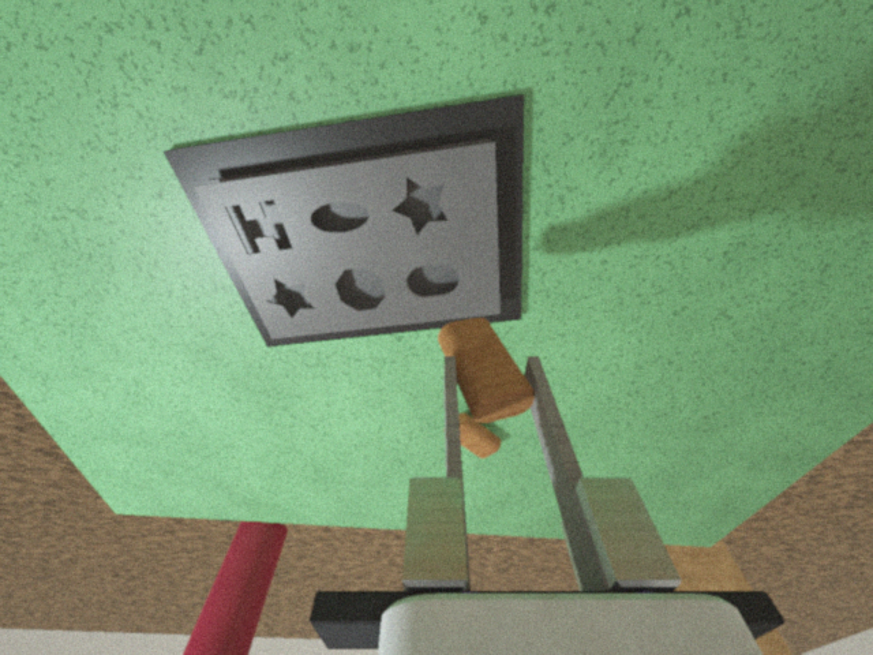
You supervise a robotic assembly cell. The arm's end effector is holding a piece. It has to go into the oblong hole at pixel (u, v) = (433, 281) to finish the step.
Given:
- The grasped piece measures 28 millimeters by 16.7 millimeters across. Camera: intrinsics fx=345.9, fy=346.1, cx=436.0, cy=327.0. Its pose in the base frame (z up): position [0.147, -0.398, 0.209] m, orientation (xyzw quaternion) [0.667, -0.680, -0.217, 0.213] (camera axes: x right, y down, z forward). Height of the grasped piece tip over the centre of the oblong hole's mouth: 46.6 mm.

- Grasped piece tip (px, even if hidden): (463, 331)
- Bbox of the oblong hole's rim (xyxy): [407, 265, 459, 297]
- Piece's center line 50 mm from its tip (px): (505, 408)
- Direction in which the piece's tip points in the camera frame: [-0.28, -0.61, 0.74]
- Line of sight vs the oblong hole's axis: 28°
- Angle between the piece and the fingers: 17°
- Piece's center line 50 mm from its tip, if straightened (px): (471, 406)
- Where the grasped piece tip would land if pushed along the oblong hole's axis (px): (458, 286)
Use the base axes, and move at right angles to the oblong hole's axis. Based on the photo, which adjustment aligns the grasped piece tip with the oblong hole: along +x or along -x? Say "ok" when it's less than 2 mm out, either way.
+x
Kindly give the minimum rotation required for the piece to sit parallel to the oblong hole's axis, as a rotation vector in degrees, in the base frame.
[-16, 4, 0]
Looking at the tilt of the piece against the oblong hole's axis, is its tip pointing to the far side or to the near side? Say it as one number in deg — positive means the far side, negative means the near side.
-5
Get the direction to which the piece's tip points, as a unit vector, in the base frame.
[0.07, 0.28, -0.96]
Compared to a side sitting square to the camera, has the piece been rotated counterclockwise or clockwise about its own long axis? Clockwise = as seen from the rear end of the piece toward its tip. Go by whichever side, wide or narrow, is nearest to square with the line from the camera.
Clockwise
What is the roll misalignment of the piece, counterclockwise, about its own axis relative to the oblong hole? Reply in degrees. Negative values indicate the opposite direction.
-8
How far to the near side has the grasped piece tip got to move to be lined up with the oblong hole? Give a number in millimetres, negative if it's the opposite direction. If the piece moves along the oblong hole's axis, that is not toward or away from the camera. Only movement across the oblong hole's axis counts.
4.5
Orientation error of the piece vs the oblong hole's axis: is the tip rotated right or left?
Left
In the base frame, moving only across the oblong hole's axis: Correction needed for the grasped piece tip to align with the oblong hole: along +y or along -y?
+y
